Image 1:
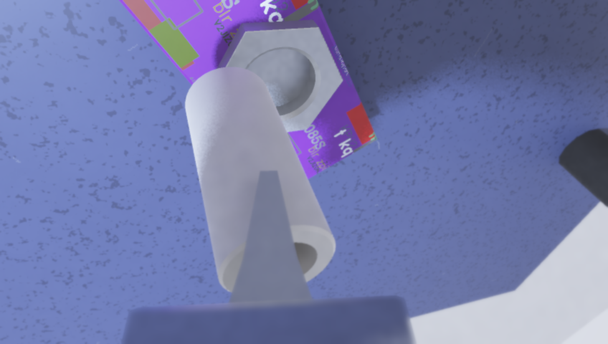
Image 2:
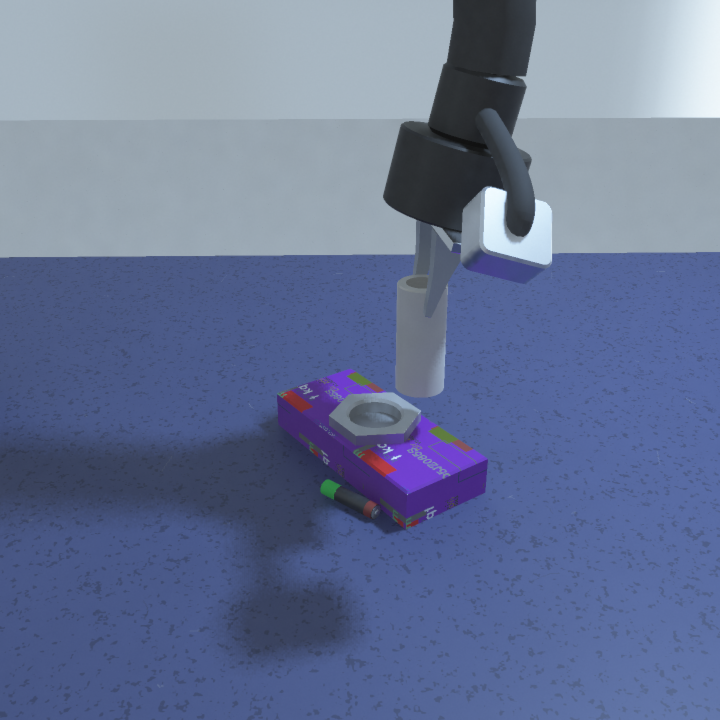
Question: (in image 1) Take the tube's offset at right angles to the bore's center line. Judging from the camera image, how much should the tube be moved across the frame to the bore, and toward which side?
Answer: 23 mm toward the right
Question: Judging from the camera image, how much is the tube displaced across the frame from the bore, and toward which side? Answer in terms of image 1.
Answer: 23 mm toward the left
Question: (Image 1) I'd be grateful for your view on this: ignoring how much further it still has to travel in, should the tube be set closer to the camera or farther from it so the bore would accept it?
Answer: farther
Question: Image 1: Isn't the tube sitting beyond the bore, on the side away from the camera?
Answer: No
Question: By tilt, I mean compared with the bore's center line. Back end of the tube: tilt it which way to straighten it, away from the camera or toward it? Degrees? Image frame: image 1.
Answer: Toward the camera, 1.7°
